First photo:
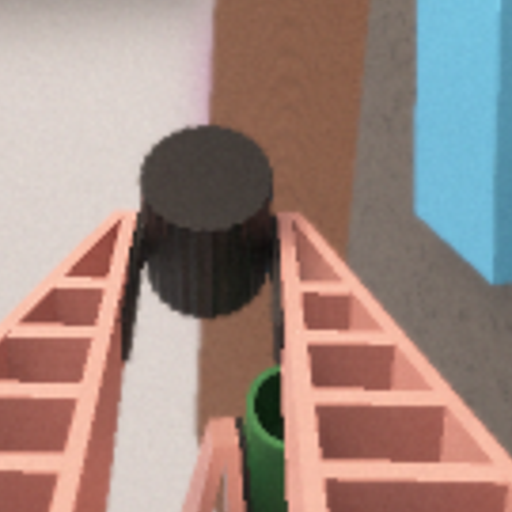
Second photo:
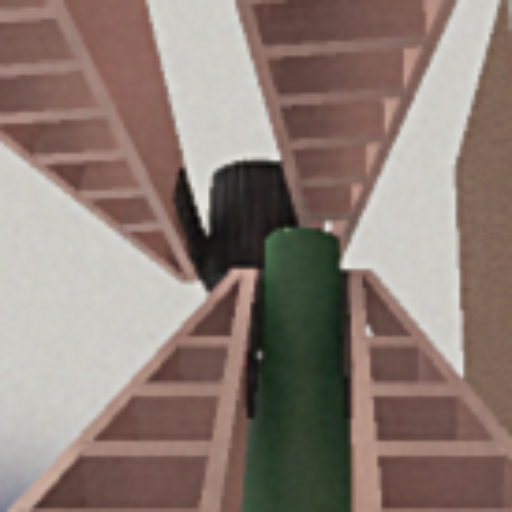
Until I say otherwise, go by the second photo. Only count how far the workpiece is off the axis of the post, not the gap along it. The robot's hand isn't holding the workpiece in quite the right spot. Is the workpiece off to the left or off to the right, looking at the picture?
It's off to the left.

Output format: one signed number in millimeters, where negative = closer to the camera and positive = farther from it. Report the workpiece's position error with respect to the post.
21.0

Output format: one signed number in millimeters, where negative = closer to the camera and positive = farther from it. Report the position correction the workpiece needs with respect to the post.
-21.0

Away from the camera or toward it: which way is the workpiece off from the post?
away
